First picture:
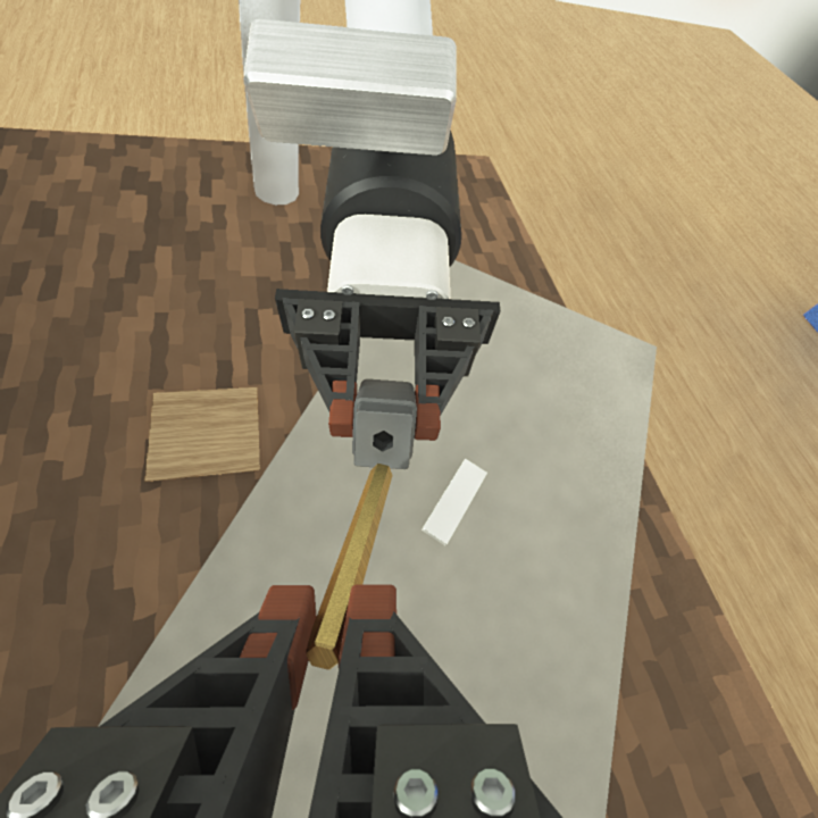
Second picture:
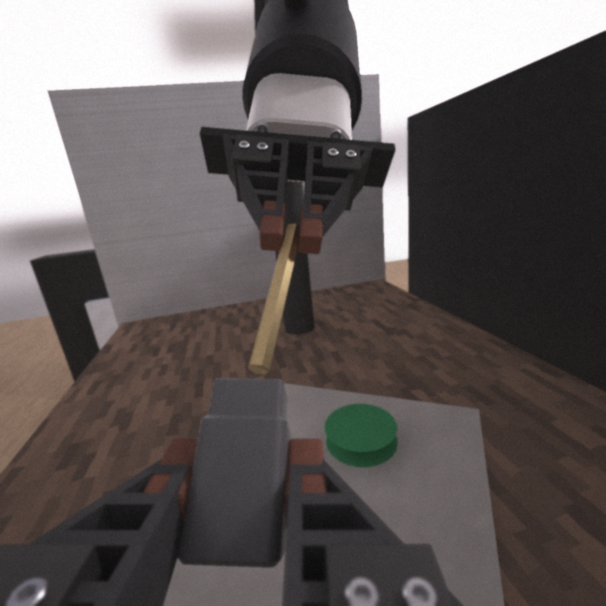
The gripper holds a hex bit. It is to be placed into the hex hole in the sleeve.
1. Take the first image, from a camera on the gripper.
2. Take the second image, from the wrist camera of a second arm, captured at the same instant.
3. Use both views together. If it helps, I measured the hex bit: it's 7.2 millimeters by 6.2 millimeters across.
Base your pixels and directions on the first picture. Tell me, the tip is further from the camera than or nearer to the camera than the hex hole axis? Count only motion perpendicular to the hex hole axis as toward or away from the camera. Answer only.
further
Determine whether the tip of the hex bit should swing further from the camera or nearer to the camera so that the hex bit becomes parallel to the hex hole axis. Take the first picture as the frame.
further
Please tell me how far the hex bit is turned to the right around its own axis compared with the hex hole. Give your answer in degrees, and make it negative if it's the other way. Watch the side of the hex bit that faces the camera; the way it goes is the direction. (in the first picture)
-23
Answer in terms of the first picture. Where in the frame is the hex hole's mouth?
[383, 441]
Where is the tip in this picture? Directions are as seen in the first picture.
[381, 472]
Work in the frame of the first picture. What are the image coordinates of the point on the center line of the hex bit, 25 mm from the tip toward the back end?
[366, 519]
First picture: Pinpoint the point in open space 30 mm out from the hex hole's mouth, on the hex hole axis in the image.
[379, 482]
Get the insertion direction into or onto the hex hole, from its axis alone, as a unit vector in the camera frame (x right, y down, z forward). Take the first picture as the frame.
[-0.03, -0.30, 0.95]
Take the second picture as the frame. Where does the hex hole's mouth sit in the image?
[253, 388]
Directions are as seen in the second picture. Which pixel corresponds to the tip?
[258, 370]
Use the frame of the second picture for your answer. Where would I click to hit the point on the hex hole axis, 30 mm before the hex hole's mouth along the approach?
[262, 299]
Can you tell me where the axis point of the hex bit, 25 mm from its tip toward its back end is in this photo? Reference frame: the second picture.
[274, 307]
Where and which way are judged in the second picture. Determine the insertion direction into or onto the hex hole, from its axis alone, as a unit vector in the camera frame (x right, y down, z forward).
[-0.03, 0.86, -0.50]
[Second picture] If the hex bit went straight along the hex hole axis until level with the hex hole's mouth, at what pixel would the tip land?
[255, 395]
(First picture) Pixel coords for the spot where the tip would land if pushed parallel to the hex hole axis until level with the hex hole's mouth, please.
[382, 461]
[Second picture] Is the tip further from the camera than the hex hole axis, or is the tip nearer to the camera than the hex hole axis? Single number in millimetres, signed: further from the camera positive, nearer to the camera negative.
+7.3
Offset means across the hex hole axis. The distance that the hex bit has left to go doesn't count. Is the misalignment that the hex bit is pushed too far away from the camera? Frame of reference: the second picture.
Yes
